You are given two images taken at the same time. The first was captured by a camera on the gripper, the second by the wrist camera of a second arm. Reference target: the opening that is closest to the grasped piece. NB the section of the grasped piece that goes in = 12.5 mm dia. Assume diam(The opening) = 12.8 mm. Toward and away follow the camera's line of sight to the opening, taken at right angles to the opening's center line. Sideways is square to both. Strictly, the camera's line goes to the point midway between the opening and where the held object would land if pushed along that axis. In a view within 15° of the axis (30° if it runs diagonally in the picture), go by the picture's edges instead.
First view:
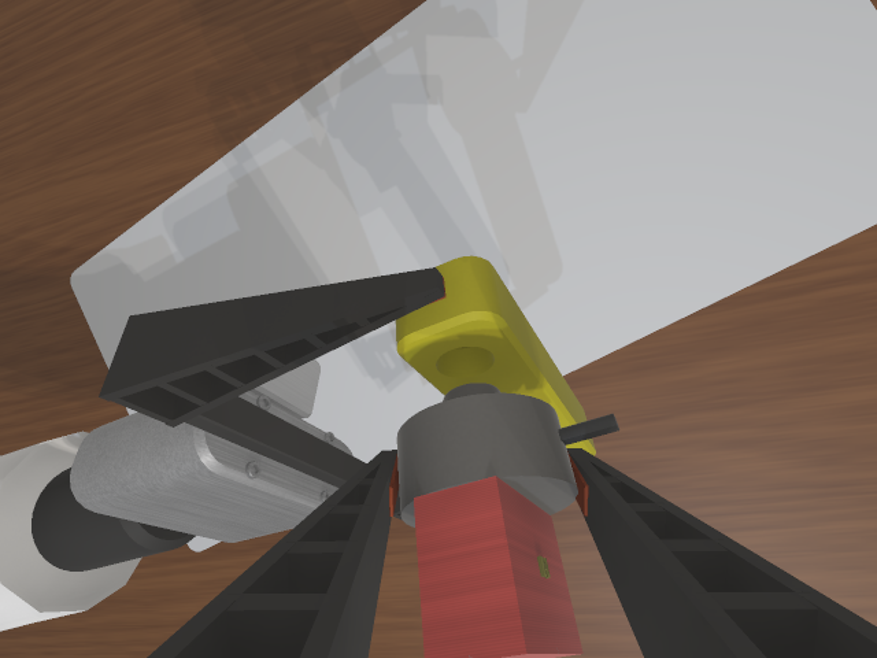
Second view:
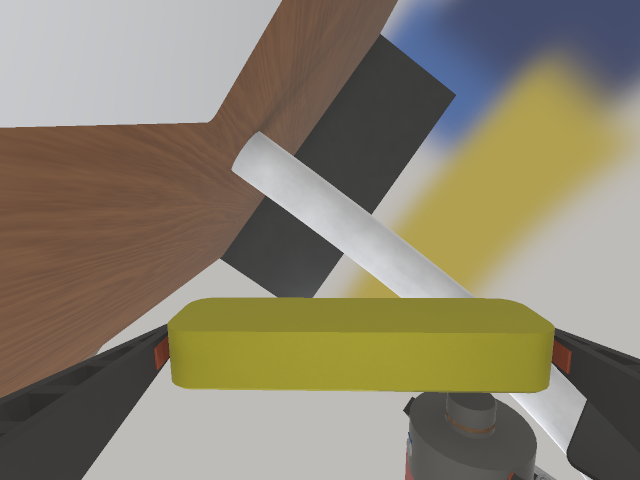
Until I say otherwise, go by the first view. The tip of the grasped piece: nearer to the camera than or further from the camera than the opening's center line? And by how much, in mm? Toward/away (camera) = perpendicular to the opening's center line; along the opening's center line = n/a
Further, 2 mm

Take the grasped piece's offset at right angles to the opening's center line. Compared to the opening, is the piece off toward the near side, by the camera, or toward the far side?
Toward the far side, 2 mm.

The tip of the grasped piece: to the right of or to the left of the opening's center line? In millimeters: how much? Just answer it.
0 mm

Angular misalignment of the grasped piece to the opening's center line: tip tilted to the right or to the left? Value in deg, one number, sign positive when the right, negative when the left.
-1

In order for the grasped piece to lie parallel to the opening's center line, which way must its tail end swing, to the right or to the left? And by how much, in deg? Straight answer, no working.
Left, 1°

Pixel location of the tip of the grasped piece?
(471, 397)

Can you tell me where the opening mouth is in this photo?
(465, 363)

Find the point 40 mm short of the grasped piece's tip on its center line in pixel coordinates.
(507, 618)

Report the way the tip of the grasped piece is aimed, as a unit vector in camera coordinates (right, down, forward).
[-0.10, -0.79, 0.61]

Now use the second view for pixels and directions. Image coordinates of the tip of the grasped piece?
(471, 396)

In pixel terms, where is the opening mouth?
(478, 370)

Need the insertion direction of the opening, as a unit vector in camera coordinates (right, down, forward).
[-0.01, -0.99, -0.16]

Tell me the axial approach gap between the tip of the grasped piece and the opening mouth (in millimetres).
8 mm

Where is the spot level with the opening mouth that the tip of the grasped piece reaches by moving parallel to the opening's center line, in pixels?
(473, 370)

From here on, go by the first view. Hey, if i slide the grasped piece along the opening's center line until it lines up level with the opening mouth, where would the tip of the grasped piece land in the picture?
(467, 366)

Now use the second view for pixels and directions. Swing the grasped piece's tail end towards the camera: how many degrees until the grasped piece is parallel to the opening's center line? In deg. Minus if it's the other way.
1

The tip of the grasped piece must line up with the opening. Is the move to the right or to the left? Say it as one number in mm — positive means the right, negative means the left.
1
